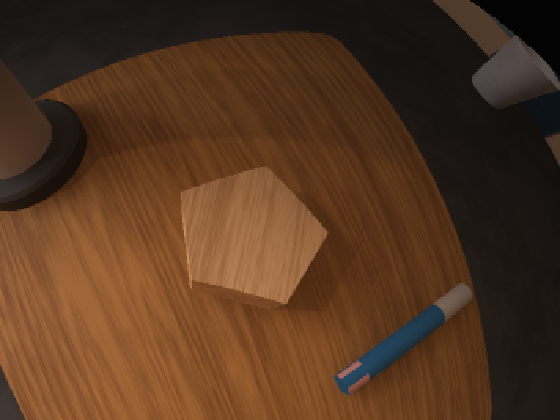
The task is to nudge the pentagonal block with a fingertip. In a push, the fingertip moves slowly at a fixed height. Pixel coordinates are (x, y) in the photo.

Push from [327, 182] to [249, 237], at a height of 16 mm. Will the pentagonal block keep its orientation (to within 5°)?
Yes.
